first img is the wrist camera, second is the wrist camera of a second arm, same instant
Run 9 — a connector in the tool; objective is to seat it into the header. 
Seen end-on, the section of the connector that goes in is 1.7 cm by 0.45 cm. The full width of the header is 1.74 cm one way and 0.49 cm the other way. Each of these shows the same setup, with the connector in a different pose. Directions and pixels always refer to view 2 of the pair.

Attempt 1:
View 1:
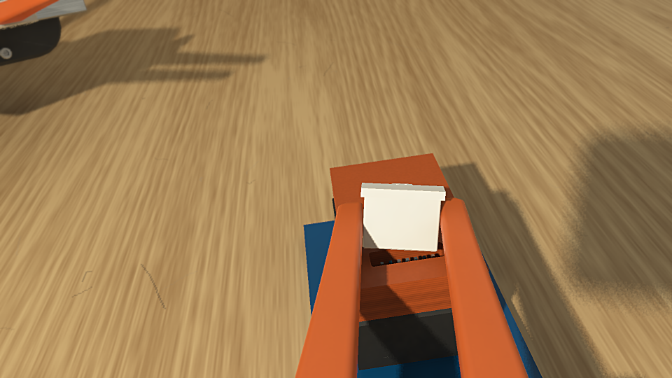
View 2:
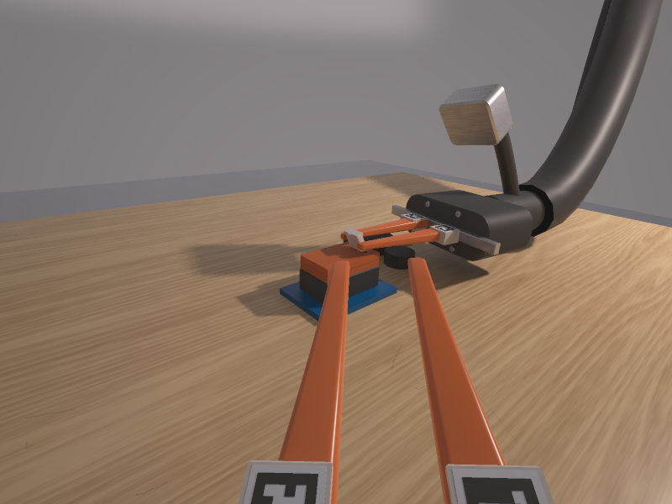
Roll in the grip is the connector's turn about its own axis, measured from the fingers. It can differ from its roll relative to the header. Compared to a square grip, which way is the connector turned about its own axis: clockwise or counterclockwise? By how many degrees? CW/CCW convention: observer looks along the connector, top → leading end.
counterclockwise, 1 degree

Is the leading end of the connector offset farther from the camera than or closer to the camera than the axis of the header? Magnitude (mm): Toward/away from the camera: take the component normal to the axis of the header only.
closer, 2 mm

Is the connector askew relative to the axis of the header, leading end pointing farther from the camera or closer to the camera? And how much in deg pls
farther, 8 degrees

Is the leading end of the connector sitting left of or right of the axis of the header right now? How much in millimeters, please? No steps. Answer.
0 mm

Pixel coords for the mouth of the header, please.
[357, 249]

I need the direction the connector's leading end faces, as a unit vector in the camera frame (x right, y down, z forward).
[0.32, 0.83, 0.45]

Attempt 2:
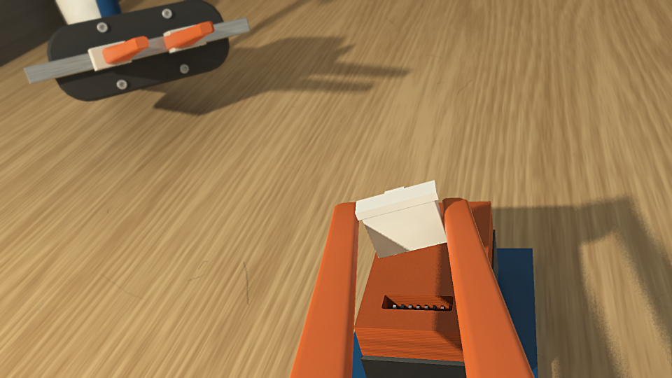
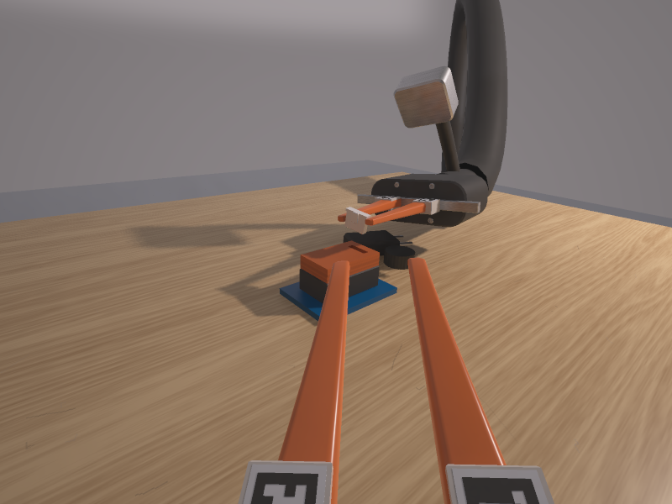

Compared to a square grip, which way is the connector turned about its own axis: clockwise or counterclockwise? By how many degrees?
clockwise, 1 degree

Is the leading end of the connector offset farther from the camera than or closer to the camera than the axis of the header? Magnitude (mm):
closer, 2 mm

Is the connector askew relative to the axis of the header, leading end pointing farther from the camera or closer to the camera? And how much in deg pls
farther, 6 degrees

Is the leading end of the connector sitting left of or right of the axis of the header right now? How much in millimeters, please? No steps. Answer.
left, 3 mm

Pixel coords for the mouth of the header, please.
[357, 249]

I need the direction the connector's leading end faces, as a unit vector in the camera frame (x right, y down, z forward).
[-0.12, 0.87, 0.48]

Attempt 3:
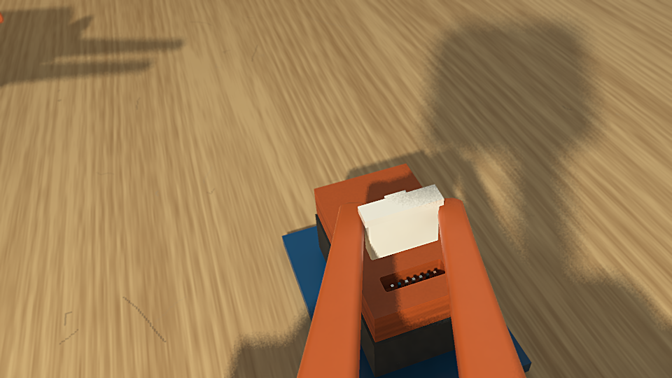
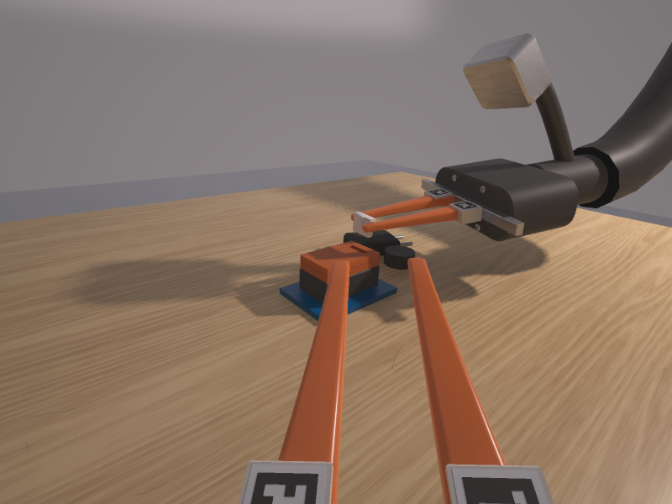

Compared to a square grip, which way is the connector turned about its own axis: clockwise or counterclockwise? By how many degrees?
counterclockwise, 20 degrees

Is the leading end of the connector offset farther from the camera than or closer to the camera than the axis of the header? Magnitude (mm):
closer, 3 mm

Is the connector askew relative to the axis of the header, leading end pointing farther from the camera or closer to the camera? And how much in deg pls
farther, 2 degrees

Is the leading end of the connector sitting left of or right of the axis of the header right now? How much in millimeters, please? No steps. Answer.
right, 2 mm

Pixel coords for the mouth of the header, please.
[357, 249]

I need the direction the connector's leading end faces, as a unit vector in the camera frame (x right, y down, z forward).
[-0.07, 0.91, 0.41]
